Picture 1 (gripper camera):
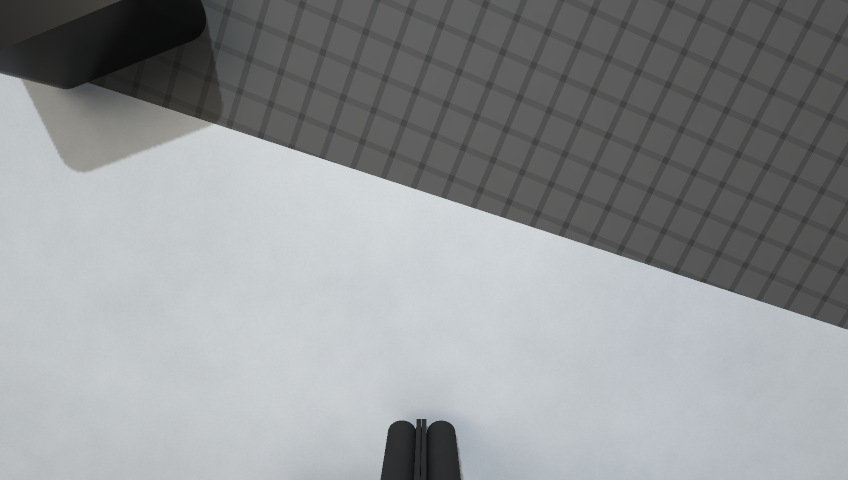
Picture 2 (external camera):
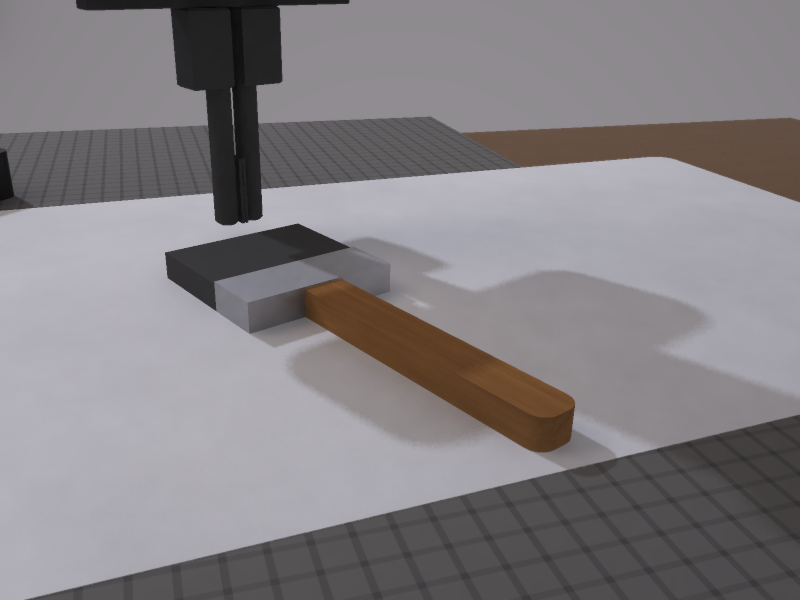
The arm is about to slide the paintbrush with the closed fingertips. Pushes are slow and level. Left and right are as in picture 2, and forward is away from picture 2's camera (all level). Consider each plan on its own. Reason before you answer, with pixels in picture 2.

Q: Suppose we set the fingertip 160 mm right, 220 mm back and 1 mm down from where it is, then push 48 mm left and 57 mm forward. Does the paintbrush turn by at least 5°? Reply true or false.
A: Center of mass: [320, 295]
Path: [709, 504] to [497, 388]
Looking along the push, its line passes 1 mm right of the center of mass.
That leaves almost no lever to turn it.
Answer: false

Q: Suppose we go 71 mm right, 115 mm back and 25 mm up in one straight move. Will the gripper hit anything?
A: Path of the gripper's tip: [239, 220] to [372, 254]
Height above the table: 9 mm to 34 mm
Nothing is in the way.
Answer: No.

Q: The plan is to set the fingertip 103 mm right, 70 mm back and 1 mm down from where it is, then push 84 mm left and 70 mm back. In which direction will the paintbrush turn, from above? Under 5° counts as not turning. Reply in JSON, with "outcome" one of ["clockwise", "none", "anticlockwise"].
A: Center of mass: [320, 295]
Path: [451, 277] to [219, 349]
Looking along the push, its line passes 20 mm left of the center of mass.
Pushing on the left turns it clockwise.
Answer: {"outcome": "clockwise"}
